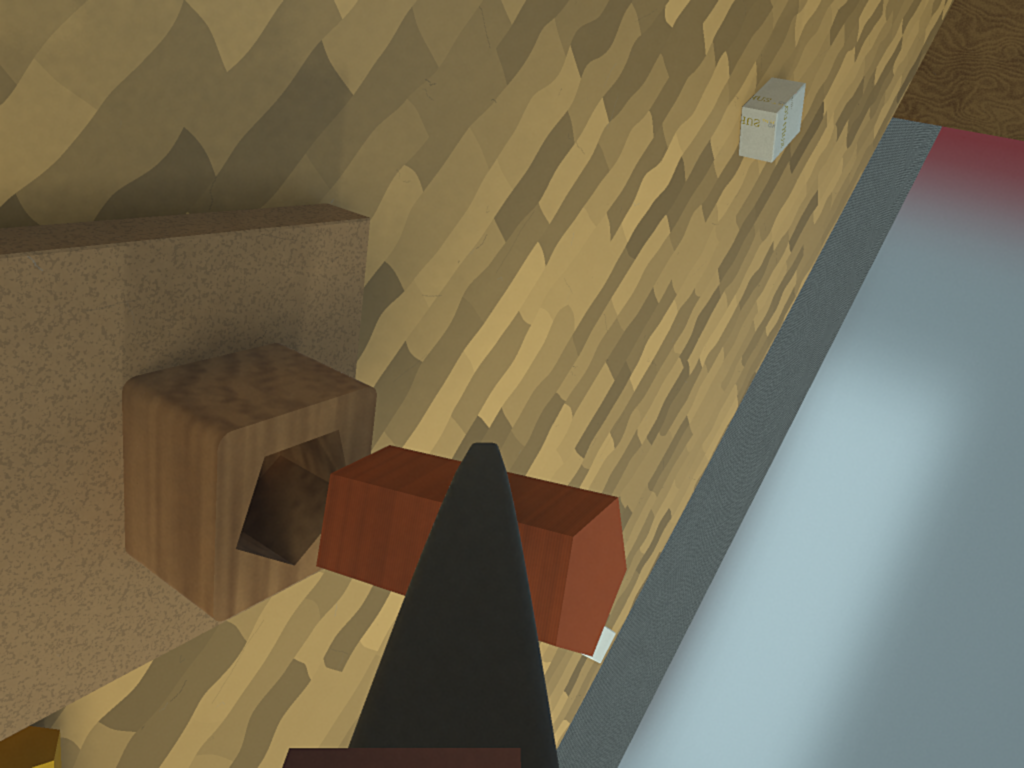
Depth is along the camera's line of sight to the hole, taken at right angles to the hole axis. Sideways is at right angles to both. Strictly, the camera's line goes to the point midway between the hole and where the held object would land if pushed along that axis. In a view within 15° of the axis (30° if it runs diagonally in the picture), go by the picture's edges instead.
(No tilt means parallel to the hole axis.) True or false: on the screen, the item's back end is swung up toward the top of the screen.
True
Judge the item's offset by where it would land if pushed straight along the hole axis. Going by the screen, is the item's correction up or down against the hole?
The correction is down on the screen.
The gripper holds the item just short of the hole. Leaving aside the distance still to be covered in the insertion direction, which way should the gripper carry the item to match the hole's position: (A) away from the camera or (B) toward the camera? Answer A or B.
B
